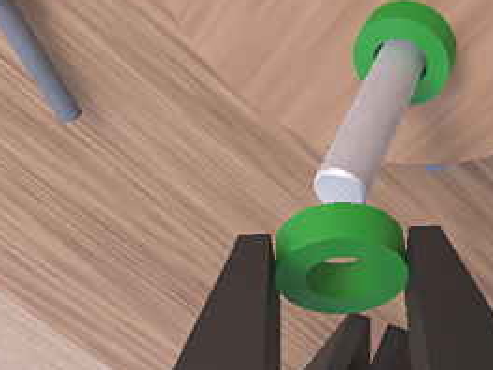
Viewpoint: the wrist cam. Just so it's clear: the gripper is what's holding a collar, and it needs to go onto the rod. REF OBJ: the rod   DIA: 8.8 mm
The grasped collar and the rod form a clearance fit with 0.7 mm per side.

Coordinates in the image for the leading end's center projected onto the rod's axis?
[316, 240]
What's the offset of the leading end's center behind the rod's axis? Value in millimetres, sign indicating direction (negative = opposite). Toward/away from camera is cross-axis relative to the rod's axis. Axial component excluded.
-1.9
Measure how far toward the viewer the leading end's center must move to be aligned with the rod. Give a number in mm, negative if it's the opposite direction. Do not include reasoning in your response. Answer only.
-1.9
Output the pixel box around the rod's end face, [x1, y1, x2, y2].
[315, 174, 362, 211]
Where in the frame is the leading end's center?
[339, 242]
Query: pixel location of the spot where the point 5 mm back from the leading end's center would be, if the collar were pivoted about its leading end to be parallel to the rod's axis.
[328, 267]
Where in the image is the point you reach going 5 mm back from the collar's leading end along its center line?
[341, 270]
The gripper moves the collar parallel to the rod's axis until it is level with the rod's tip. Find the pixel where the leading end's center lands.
[361, 194]
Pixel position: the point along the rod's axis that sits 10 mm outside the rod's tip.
[317, 238]
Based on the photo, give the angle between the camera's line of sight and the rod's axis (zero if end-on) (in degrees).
47°
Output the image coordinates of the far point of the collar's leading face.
[323, 277]
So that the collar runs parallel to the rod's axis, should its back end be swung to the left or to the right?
Left
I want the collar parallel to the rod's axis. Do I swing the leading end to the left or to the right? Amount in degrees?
Right, 21°
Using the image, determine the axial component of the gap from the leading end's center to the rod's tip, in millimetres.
10.4 mm
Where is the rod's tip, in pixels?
[338, 193]
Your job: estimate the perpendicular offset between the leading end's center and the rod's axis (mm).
3.7 mm
